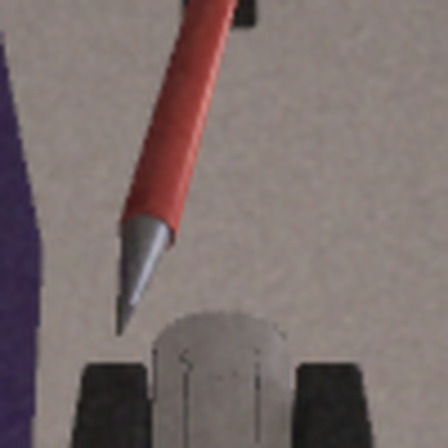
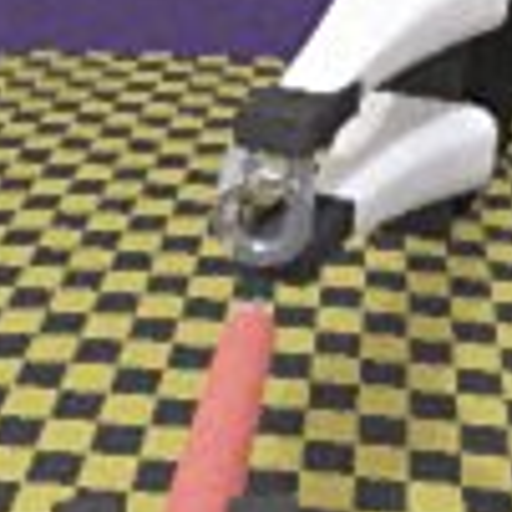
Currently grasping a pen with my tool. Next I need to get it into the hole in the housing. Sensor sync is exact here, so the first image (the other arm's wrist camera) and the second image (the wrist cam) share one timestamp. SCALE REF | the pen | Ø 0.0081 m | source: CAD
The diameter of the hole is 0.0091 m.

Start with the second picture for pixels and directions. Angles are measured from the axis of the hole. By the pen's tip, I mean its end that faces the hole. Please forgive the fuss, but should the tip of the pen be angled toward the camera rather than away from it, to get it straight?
Yes
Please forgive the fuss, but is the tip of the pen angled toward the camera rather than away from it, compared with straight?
No
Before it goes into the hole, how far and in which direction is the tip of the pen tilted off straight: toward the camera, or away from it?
8.4° away from the camera
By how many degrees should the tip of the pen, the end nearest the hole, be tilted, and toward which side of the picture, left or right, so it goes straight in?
2.8° to the left
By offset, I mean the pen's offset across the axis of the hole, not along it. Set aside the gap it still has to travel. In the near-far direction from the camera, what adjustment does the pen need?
Move it nearer the camera.
